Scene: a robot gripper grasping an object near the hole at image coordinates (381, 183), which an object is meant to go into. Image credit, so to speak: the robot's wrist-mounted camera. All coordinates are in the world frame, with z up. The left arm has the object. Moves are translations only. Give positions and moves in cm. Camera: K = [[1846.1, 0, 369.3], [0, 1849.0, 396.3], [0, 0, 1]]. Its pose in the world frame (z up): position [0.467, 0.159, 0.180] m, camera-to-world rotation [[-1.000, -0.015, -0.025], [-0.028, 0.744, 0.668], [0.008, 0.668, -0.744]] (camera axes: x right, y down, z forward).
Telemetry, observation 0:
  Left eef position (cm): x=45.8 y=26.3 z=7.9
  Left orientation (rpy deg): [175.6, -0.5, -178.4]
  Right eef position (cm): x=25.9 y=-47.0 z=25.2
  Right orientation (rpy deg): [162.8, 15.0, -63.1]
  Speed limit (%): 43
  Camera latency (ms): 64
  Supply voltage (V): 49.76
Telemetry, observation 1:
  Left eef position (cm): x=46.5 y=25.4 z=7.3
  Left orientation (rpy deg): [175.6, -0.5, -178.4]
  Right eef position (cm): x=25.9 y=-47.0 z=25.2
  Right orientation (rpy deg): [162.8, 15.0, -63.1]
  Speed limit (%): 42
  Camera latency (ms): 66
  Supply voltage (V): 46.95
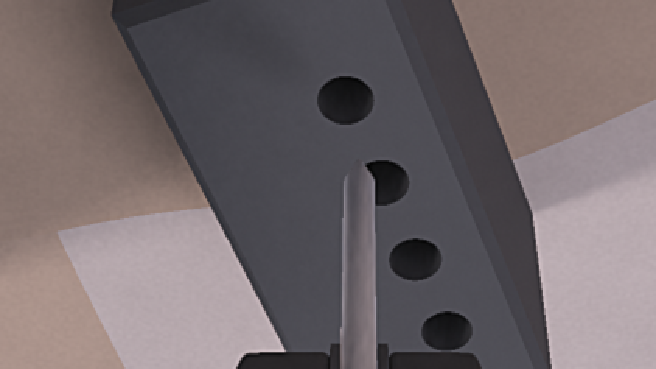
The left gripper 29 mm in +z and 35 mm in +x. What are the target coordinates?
x=50.0 y=25.4 z=10.2
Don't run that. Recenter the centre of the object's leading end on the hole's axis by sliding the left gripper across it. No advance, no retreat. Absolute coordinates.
x=46.3 y=26.1 z=7.3
